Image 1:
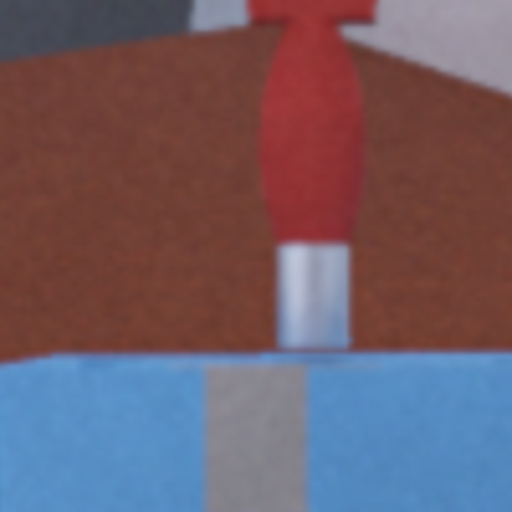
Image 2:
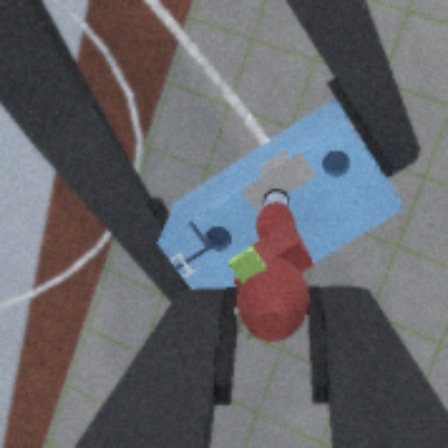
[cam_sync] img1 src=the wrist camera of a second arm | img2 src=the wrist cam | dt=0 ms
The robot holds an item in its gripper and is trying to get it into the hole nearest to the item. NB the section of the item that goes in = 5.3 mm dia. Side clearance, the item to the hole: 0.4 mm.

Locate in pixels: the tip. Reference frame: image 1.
(314, 347)

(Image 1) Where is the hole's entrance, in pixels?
(314, 362)

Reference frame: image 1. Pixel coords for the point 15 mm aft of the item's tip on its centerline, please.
(313, 145)

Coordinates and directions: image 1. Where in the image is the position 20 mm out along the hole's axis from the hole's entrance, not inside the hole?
(313, 93)

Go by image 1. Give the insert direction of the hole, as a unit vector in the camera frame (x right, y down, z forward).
[0.01, 1.00, 0.04]

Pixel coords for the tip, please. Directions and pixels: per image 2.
(276, 203)

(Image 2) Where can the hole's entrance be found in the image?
(276, 202)

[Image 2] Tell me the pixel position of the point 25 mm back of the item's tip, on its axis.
(274, 241)

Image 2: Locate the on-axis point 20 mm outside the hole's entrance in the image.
(275, 231)

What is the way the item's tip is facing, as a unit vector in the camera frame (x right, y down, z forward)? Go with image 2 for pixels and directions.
[0.05, -0.31, 0.95]

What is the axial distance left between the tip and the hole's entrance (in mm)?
1.1

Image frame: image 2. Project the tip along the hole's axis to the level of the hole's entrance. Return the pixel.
(276, 202)

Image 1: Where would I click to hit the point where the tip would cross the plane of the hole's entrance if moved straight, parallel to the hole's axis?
(314, 362)
